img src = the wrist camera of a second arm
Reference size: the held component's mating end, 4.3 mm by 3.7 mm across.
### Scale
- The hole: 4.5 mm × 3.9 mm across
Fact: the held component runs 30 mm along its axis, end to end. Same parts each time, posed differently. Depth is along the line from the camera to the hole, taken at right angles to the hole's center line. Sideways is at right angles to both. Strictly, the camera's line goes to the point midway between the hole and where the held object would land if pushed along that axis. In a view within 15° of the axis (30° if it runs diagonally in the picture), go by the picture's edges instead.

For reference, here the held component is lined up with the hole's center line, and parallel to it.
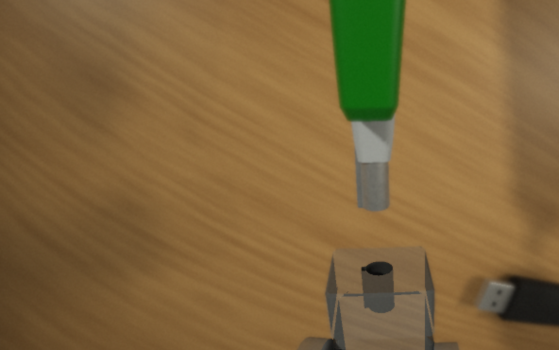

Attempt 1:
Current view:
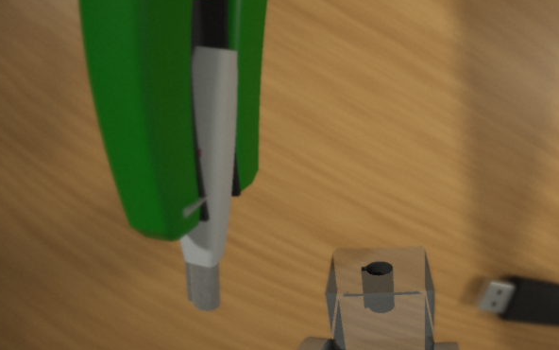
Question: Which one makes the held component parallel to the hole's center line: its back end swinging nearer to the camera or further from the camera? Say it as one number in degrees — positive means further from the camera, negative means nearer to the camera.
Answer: -1
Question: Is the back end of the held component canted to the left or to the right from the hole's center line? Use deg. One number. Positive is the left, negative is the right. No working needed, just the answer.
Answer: -11
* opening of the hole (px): [379, 268]

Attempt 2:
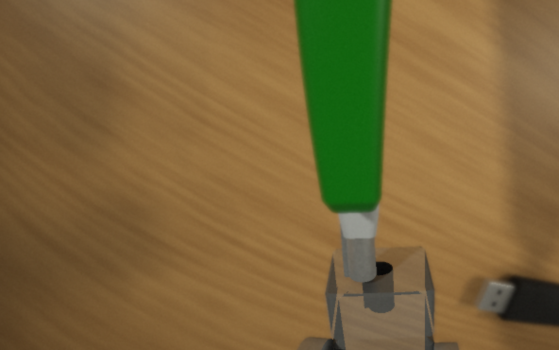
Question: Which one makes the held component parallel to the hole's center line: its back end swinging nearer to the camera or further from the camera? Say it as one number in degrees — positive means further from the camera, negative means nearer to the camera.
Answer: 0
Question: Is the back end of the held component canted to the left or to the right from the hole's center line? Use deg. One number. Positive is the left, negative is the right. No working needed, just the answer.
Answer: -1
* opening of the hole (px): [379, 268]

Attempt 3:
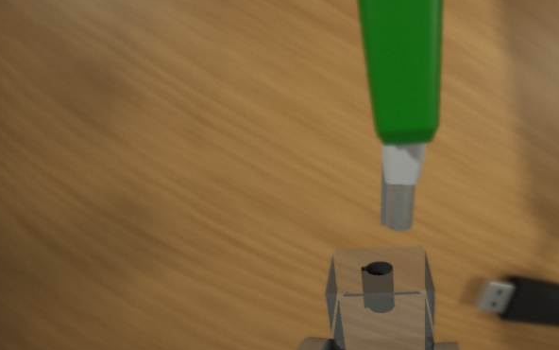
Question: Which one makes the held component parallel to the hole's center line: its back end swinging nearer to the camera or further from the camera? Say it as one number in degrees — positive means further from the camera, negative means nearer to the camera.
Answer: 5
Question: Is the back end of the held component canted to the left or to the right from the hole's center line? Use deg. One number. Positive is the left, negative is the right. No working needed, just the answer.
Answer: -4
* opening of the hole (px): [379, 268]

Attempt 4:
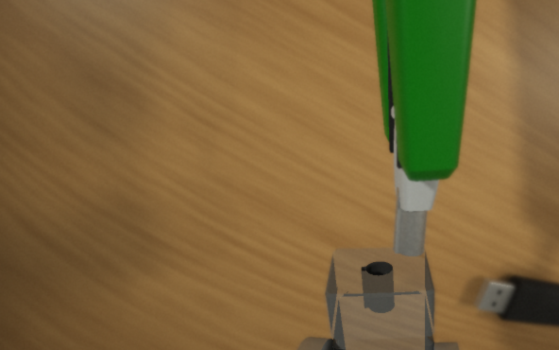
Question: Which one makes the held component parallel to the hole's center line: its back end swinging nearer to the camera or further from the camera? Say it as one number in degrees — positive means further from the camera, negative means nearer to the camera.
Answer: -5
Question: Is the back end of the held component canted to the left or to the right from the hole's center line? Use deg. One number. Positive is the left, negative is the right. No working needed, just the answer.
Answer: -5
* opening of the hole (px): [379, 268]
